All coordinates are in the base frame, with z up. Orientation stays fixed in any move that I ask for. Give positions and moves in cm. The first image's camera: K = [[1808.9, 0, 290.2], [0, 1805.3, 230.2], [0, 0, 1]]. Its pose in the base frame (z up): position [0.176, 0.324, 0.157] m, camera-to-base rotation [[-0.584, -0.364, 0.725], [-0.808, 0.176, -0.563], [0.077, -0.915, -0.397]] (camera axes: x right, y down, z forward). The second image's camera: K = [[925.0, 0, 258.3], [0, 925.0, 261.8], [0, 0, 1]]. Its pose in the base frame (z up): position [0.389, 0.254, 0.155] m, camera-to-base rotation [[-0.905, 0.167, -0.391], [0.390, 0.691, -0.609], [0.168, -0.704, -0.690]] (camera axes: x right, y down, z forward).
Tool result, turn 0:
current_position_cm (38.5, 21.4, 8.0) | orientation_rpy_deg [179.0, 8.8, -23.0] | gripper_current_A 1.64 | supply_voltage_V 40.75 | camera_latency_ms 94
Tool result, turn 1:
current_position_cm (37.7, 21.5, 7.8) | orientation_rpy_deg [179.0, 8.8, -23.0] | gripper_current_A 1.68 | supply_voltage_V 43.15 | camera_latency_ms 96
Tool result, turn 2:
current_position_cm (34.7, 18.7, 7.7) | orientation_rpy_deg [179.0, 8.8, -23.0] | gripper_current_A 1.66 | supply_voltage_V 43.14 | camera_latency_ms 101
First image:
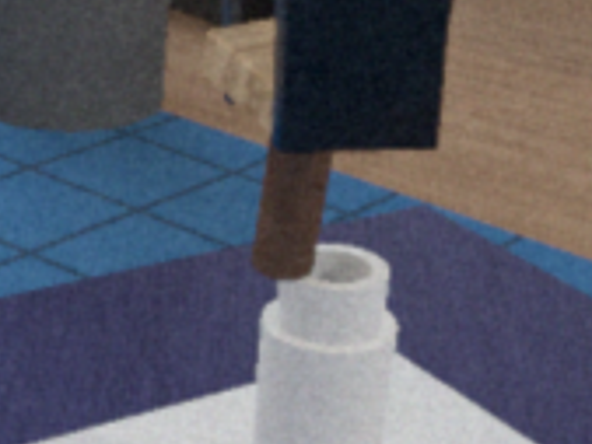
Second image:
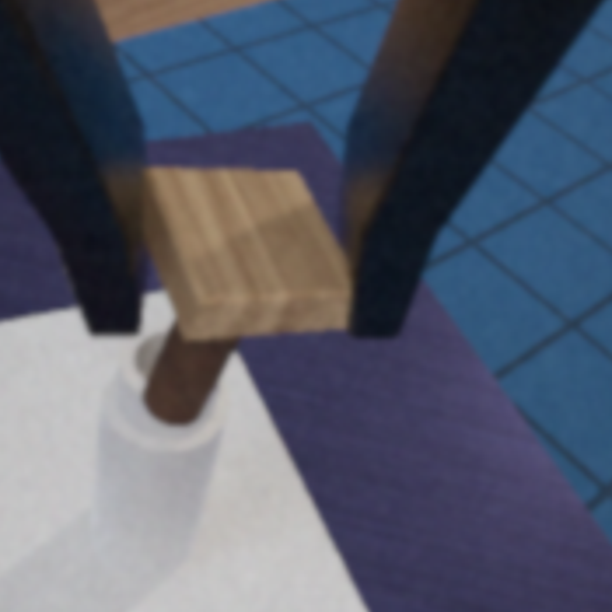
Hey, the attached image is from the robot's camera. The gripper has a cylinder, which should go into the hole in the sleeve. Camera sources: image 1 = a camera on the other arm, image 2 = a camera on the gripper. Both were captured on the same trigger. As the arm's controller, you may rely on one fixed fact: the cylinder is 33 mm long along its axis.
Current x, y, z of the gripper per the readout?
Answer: (34.7, 18.7, 7.7)

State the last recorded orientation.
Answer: [179.0, 8.8, -23.0]

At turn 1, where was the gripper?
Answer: (37.7, 21.5, 7.8)

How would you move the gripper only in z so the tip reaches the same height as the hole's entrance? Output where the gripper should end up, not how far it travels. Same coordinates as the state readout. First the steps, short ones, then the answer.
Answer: Now at (34.7, 18.7, 7.7)
Move by (0.0, 0.0, -0.1)
x: 34.7 + 0.0 = 34.7
y: 18.7 + 0.0 = 18.7
z: 7.7 - 0.1 = 7.6
So: (34.7, 18.7, 7.6)
